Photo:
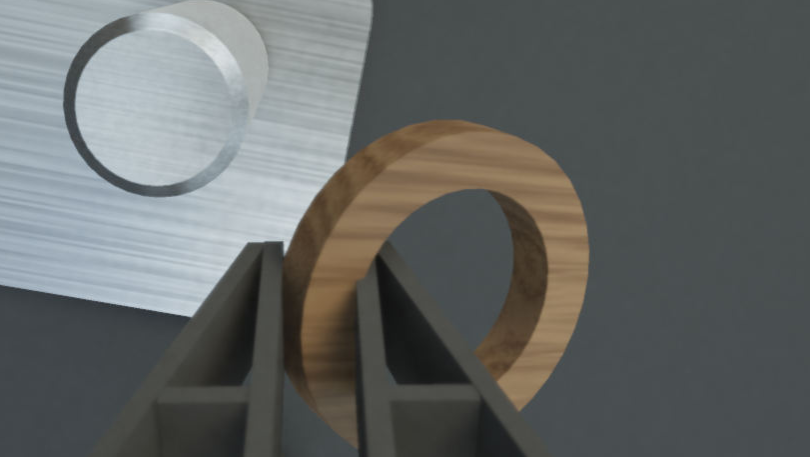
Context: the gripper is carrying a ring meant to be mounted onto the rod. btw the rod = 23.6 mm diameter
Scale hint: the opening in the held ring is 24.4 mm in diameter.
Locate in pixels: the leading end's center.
(423, 283)

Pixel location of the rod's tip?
(153, 109)

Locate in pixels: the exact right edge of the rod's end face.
(231, 109)

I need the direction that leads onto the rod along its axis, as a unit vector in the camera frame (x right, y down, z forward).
[-0.03, -0.25, 0.97]

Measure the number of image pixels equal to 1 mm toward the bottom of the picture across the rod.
8.0

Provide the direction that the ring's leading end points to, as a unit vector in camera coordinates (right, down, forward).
[-0.50, -0.30, 0.82]

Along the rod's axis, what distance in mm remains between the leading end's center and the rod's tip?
Unclear when looking along the axis: roughly 15 to 29 mm. A side view would help.

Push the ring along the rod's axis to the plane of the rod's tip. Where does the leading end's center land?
(405, 229)

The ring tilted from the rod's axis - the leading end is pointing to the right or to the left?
Left

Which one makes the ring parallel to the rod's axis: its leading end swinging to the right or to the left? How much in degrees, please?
Right, 28 deg

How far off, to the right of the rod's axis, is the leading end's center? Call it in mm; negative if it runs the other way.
31.8

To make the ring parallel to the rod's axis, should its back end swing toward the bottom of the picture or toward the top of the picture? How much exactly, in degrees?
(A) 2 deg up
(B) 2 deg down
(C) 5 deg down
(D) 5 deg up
D

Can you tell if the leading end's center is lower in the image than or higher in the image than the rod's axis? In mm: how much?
Lower, 15.7 mm
